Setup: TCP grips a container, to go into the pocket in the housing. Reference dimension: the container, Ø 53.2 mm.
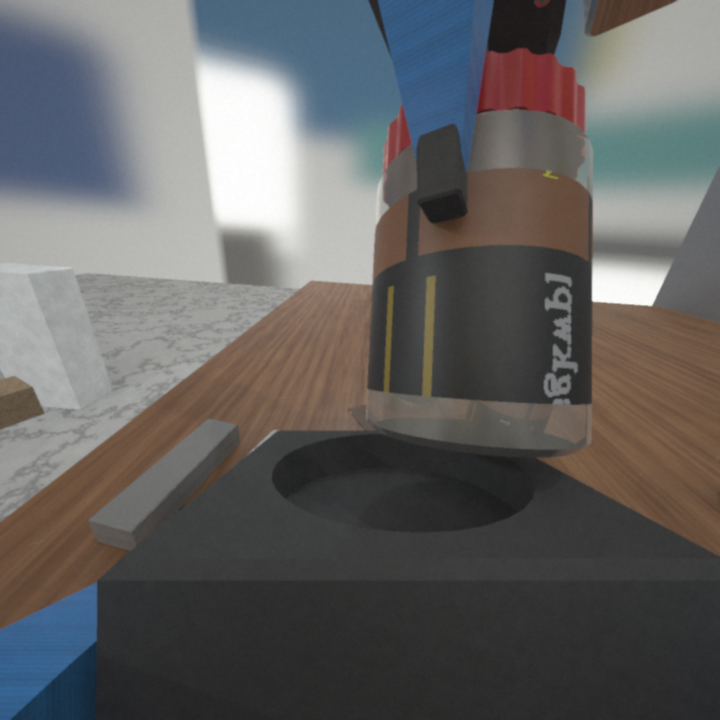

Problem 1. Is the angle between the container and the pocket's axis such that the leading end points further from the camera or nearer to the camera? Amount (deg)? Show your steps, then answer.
If it were straight, the container would be seen about 77° from end-on
It's seen about 81° from end-on
Its rear end leans 81 - 77 = 4° further from the camera, so its leading end points nearer to the camera
So: 4 deg nearer
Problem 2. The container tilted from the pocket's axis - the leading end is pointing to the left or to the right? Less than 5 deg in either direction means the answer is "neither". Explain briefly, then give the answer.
Leading end at x=464, y=431
50 mm back along its center line: x=469, y=249
If it were straight, that would be at x=463, y=245
The difference has a component of 7.5 px to the right
At about 3.88 px/mm, that's 7.5 / 3.88 = 1.9 mm
Its rear end leans asin(1.9 / 50) = 2° that way, so its leading end points to the left
So: neither
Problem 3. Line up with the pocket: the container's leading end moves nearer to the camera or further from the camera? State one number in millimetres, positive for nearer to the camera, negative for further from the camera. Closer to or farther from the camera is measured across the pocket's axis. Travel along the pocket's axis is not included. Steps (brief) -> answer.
Leading end at x=464, y=431, pocket at x=395, y=462
Gap along the axis ≈ 7.9 mm
Pushed straight in, it lands at x=464, y=460
Its miss has a component of 7.4 px further from the camera
Scale that way ≈ 1.25 px/mm
Offset = 7.4 / 1.25 = 5.9 mm
So: 5.9
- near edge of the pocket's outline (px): x=372, y=529
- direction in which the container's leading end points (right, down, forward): [-0.05, 1.00, -0.05]
